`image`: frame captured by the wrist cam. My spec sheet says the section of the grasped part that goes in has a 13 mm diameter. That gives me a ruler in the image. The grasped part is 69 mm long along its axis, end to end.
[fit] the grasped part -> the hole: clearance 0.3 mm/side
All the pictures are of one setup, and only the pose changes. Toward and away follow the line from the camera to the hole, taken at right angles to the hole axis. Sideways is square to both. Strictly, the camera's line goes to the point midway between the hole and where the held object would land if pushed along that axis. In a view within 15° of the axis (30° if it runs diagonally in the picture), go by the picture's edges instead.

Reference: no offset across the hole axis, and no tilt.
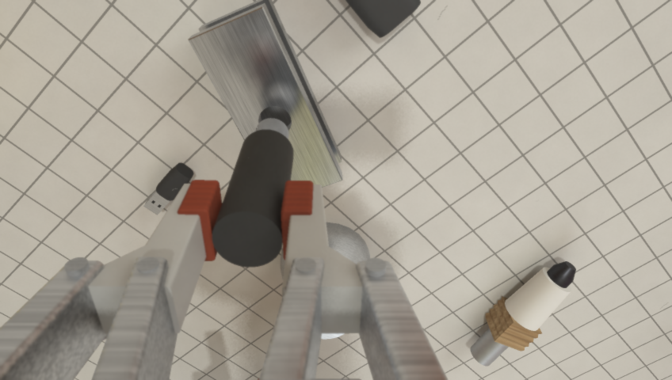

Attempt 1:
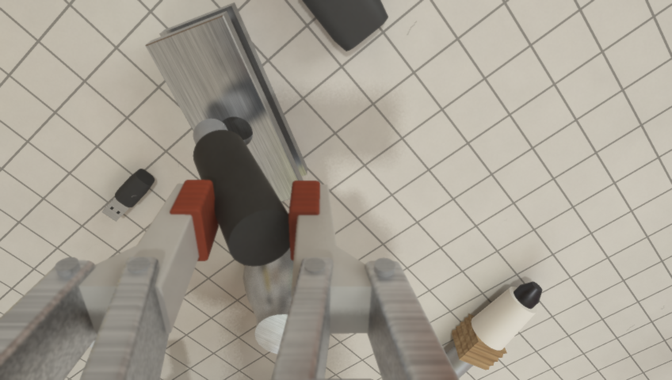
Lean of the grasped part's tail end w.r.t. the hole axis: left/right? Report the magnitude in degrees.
21° right
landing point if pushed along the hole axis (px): (214, 125)
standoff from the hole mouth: 8.2 mm

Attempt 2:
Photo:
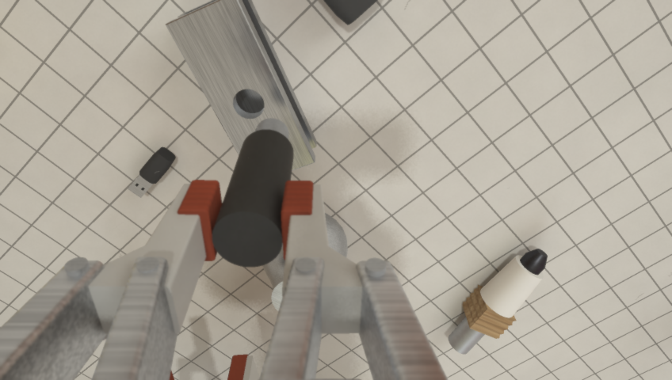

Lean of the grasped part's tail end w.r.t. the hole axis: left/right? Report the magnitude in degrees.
2° right
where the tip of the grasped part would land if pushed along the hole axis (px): (279, 110)
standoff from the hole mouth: 24.8 mm

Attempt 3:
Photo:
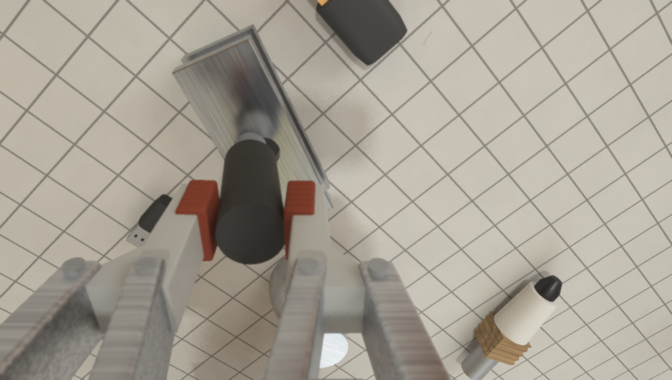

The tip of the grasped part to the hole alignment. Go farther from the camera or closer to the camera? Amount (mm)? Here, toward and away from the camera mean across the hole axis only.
2.0 mm farther

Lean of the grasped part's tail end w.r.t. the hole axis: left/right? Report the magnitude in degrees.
3° right
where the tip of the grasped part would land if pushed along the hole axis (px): (250, 146)
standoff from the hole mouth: 1.4 mm

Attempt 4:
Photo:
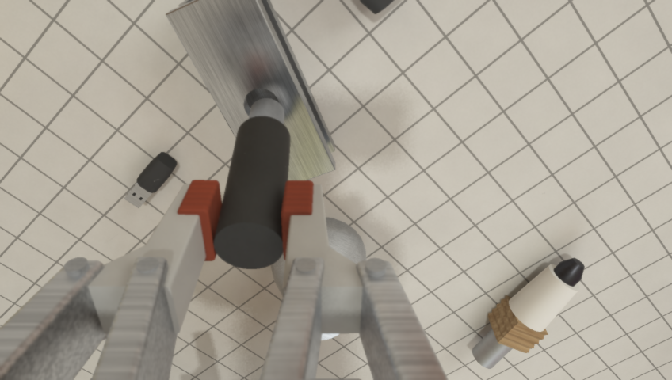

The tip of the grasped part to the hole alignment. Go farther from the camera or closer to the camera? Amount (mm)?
1.4 mm closer

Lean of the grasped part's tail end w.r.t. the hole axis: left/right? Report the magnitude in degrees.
4° right
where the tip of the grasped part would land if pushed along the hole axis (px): (267, 111)
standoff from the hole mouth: 1.2 mm

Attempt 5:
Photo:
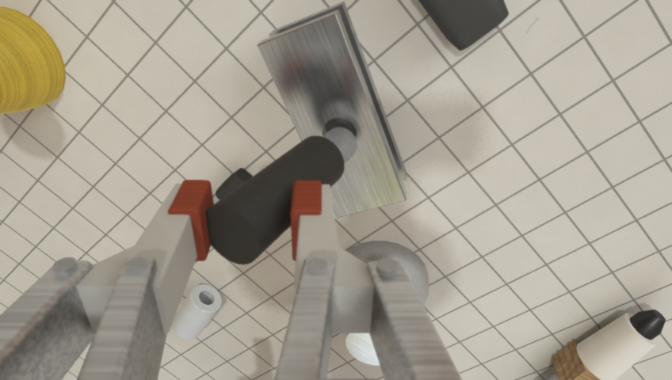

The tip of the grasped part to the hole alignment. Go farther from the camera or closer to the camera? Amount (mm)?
0.7 mm closer

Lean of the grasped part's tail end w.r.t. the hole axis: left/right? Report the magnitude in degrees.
19° left
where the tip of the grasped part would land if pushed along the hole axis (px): (343, 137)
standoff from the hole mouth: 4.9 mm

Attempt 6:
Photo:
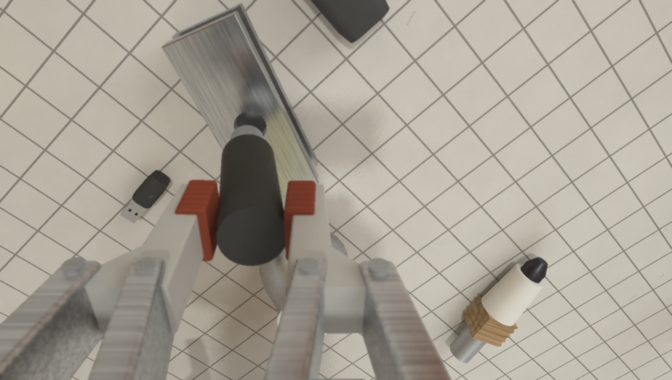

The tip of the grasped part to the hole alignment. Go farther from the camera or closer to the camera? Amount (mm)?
0.1 mm farther

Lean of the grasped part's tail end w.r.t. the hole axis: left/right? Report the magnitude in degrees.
6° right
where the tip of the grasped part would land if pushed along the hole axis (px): (250, 126)
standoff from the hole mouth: 13.5 mm

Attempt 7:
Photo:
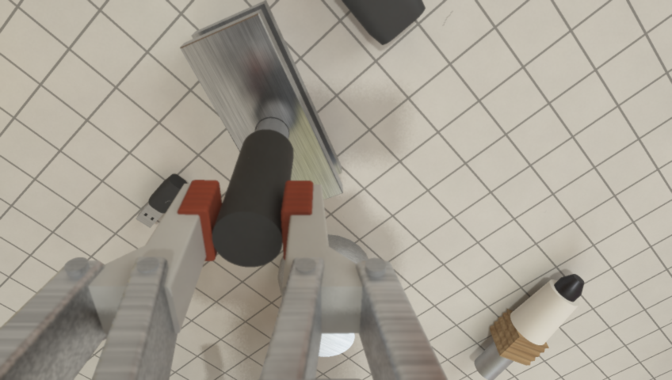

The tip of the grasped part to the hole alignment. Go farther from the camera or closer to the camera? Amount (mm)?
0.2 mm farther

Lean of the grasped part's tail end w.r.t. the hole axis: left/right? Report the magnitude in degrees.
0°
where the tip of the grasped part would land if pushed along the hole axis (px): (272, 132)
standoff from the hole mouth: 0.2 mm
